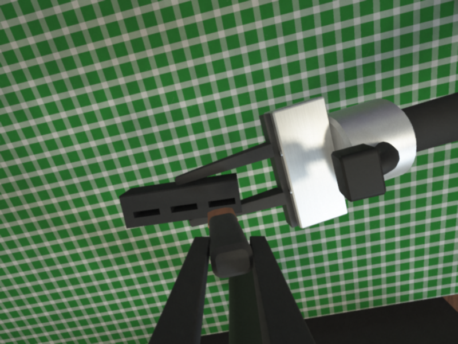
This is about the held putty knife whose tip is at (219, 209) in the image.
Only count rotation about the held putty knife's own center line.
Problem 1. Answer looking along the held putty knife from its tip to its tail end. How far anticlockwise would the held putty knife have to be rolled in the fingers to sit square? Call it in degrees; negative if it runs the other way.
+10
